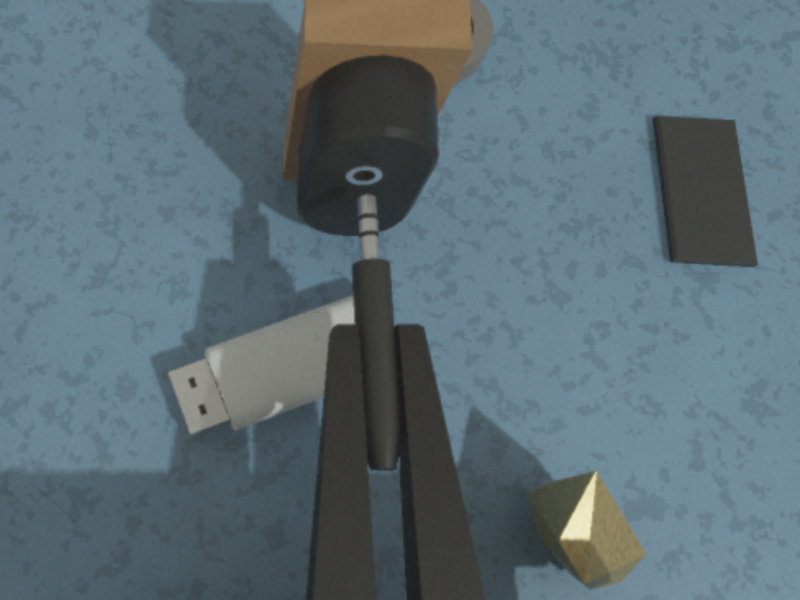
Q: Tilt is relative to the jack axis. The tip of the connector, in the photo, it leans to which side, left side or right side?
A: left
